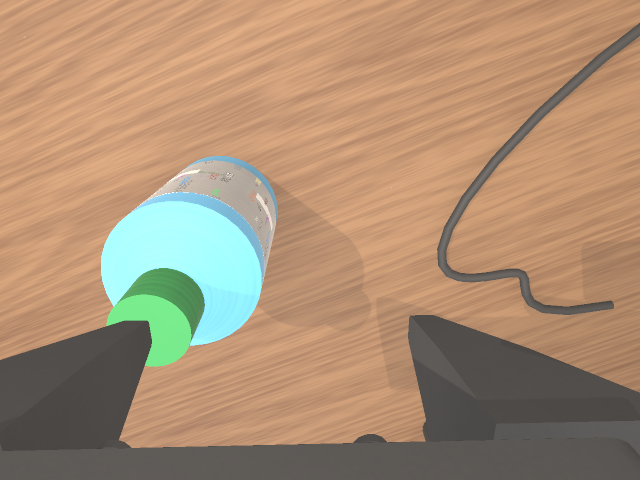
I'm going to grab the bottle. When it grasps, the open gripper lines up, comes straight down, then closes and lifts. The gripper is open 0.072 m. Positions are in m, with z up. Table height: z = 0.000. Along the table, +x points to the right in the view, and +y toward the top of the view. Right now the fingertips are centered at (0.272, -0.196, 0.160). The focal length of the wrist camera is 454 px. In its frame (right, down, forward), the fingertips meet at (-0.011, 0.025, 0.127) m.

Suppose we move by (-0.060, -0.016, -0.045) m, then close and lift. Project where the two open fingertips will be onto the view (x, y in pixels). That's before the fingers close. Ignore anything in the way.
(36, 304) and (225, 301)

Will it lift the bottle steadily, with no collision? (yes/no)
yes
